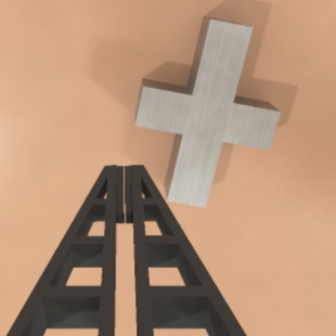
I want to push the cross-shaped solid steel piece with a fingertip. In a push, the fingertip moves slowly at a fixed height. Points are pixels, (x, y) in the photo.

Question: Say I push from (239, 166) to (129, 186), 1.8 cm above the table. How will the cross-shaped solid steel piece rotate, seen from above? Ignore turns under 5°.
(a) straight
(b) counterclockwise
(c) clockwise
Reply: c
